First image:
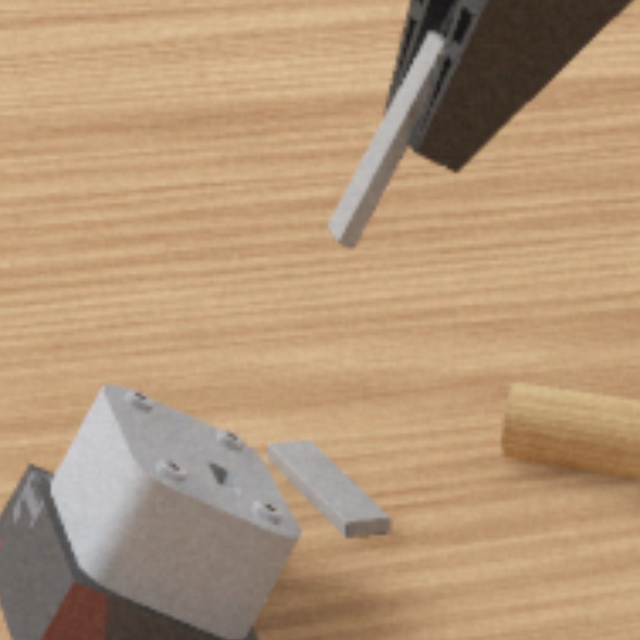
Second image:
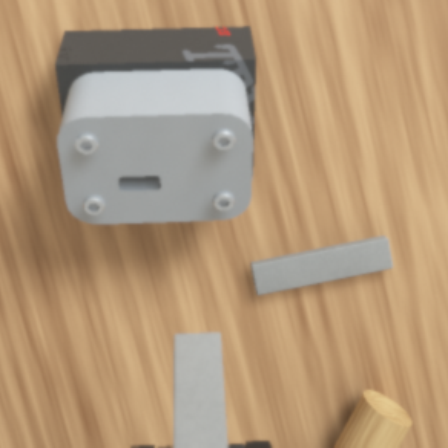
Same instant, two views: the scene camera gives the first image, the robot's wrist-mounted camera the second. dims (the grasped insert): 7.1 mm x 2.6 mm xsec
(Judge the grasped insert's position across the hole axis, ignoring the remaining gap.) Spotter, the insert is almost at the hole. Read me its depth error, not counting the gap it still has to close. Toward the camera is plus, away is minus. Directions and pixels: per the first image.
-10.5 mm
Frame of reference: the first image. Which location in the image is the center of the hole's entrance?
[223, 476]
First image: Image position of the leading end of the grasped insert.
[339, 239]
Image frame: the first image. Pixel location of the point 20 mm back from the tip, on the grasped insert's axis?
[407, 111]
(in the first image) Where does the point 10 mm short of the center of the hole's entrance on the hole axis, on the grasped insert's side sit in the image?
[257, 413]
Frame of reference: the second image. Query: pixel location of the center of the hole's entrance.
[139, 183]
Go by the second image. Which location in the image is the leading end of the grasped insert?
[197, 337]
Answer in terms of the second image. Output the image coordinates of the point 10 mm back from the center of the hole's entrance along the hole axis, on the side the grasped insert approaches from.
[136, 218]
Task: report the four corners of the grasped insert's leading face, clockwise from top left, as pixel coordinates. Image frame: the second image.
[173, 332], [220, 330], [220, 342], [174, 343]
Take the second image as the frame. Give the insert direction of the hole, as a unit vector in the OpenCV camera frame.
[-0.04, -0.51, 0.86]
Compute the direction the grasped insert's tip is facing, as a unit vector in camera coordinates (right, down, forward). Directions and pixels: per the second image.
[-0.04, -0.50, 0.86]
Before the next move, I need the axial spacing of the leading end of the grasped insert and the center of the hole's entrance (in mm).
34.5
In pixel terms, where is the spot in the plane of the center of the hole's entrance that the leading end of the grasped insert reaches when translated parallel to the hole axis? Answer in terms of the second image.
[193, 191]
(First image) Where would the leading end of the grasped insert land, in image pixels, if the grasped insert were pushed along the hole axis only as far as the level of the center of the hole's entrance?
[223, 454]
